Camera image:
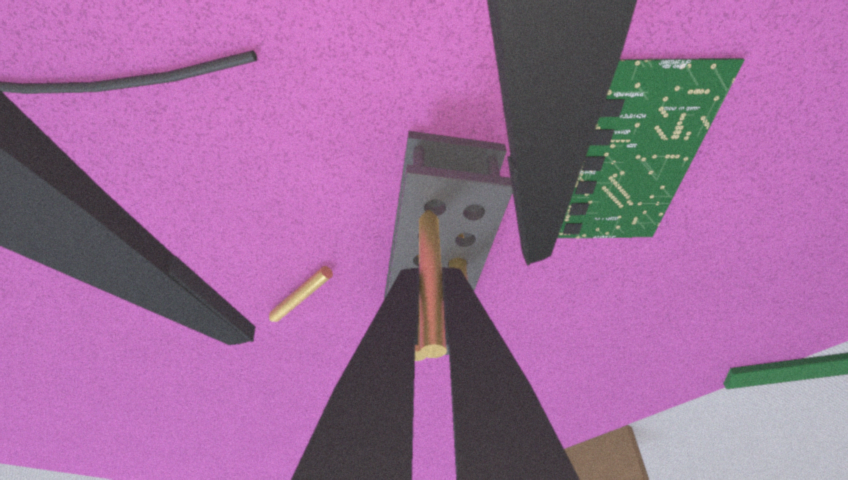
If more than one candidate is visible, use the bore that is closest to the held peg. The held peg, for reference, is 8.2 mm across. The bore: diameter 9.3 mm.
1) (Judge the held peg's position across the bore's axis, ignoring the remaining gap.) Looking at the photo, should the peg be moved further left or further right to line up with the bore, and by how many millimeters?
Further right, 2.8 mm
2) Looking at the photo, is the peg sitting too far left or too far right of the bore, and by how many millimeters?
Too far left, 2.8 mm
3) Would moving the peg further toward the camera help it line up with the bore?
Yes
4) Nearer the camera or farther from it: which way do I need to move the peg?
Nearer the camera.
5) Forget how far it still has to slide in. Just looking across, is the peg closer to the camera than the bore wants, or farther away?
farther away
